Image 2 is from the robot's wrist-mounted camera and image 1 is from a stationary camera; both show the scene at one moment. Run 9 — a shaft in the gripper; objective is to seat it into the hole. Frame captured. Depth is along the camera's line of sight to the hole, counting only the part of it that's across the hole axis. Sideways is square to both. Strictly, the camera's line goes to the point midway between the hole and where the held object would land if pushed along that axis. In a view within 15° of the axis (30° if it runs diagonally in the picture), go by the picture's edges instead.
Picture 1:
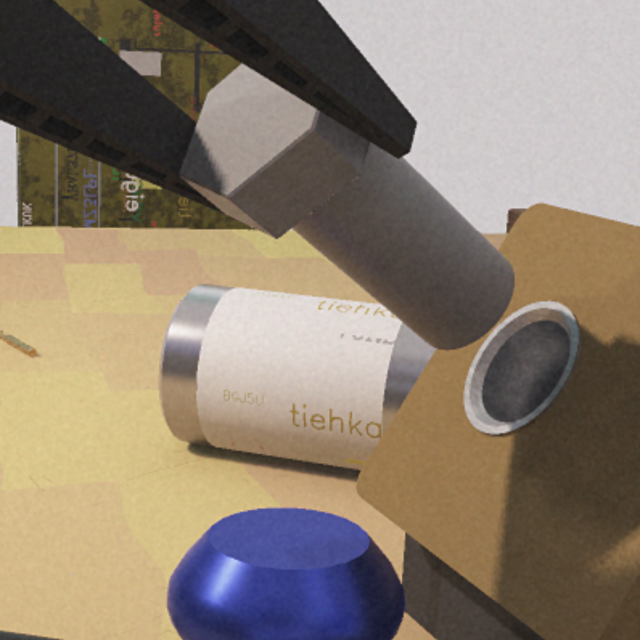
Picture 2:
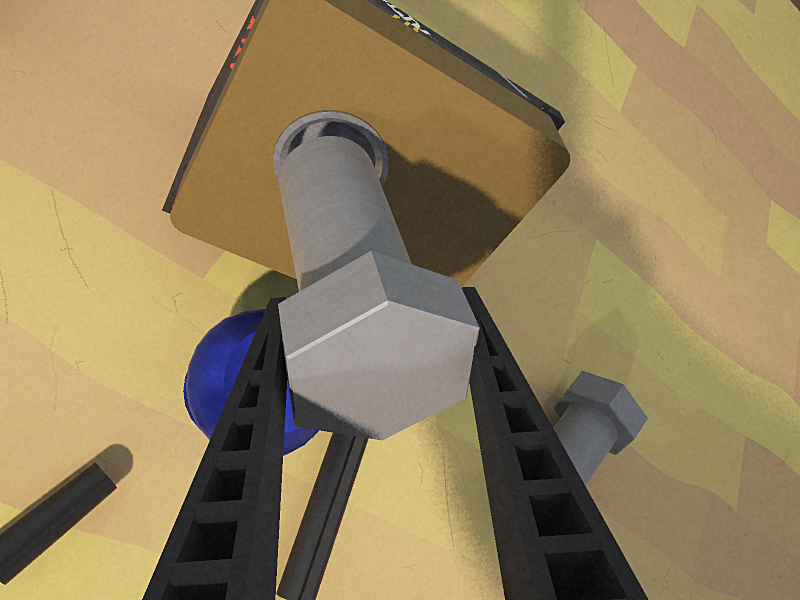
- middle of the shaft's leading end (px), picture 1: (465, 299)
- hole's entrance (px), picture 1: (518, 366)
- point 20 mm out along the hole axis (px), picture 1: (458, 324)
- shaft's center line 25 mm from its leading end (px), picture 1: (398, 239)
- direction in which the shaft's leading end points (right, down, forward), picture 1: [0.63, 0.47, 0.62]
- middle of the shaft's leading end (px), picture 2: (327, 179)
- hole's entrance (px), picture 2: (331, 165)
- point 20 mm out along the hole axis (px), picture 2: (330, 203)
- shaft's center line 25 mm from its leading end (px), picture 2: (343, 236)
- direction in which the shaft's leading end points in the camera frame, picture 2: [-0.24, -0.68, 0.70]
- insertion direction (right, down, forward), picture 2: [-0.07, -0.68, 0.73]
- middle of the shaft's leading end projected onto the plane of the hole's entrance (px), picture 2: (328, 143)
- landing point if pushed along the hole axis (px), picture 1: (522, 340)
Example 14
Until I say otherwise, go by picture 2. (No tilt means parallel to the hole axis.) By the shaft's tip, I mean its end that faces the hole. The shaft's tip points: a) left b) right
a
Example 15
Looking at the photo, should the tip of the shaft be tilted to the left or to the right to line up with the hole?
To the right.
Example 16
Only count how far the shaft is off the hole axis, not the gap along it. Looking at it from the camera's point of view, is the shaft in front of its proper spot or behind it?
front
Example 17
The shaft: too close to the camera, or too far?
Too close
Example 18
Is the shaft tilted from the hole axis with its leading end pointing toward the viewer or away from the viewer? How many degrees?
0°
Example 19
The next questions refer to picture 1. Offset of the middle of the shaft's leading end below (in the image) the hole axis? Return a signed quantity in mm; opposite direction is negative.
-5
